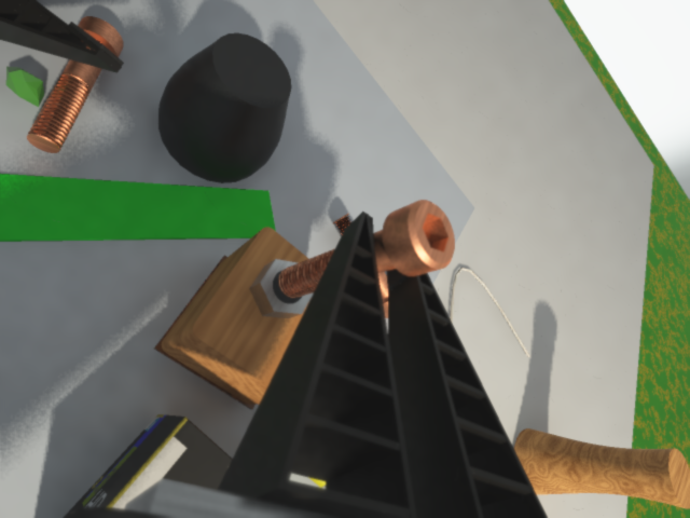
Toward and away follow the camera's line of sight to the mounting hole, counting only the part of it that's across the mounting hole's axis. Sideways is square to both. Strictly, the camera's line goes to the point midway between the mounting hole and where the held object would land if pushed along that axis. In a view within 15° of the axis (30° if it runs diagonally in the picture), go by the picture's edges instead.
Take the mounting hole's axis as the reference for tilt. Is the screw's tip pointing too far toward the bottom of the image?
No
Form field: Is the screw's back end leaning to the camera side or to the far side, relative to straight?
The back end leans 4° to the far side.
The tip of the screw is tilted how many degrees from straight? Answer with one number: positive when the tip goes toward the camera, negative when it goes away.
+4°
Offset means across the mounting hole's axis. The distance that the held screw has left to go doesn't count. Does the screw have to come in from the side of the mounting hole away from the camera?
Yes
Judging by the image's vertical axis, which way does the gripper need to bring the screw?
Down
